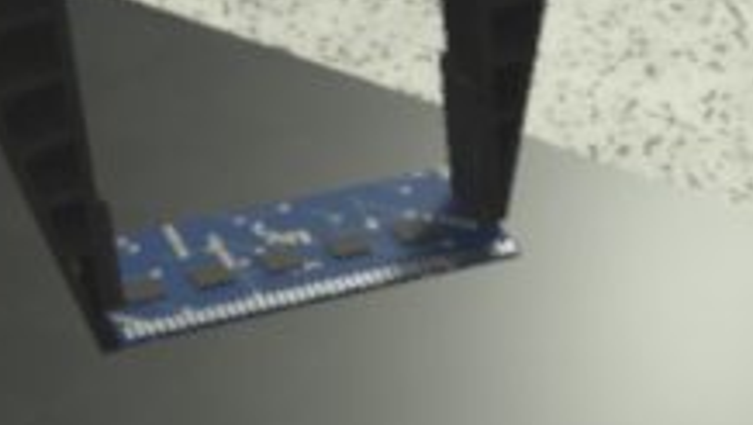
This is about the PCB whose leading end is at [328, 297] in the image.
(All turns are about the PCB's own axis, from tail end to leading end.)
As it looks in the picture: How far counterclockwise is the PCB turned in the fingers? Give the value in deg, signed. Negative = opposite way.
-7
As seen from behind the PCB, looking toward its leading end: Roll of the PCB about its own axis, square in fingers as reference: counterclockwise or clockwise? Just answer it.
Counterclockwise
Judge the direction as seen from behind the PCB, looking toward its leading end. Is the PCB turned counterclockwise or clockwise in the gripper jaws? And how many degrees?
Counterclockwise, 7°
